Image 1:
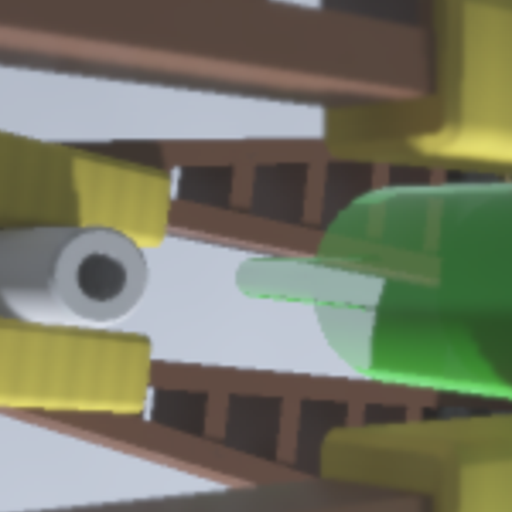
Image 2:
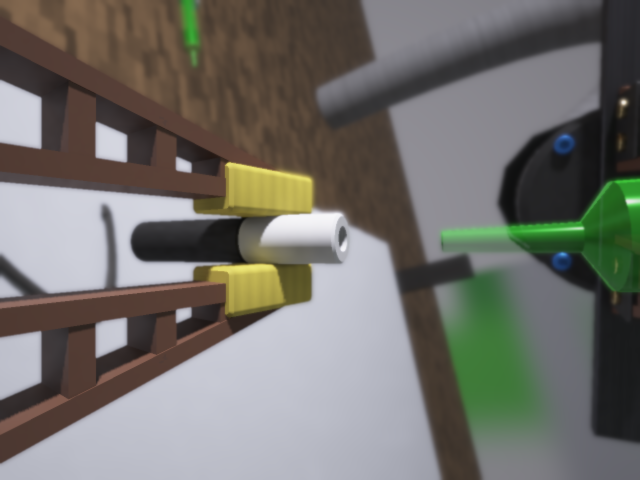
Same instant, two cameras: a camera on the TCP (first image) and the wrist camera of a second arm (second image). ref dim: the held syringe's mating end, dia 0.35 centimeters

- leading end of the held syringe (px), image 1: (253, 277)
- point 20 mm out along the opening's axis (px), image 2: (483, 236)
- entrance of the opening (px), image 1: (101, 276)
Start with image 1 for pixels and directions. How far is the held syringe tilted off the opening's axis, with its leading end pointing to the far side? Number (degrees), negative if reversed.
1.9
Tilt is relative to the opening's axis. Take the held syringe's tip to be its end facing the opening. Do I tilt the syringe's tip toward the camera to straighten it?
Yes.
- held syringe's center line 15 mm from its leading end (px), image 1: (369, 283)
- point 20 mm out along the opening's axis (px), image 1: (237, 279)
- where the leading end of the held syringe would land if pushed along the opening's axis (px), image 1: (152, 275)
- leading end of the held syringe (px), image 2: (441, 241)
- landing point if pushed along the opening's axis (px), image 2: (333, 242)
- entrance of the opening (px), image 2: (342, 238)
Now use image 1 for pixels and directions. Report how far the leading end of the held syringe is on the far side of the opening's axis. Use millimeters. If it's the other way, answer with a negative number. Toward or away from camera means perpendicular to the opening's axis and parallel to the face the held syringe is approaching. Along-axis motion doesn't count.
4.1
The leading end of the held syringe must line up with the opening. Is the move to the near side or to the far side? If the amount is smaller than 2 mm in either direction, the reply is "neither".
near side
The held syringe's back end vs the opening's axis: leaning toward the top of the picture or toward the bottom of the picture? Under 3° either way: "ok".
ok
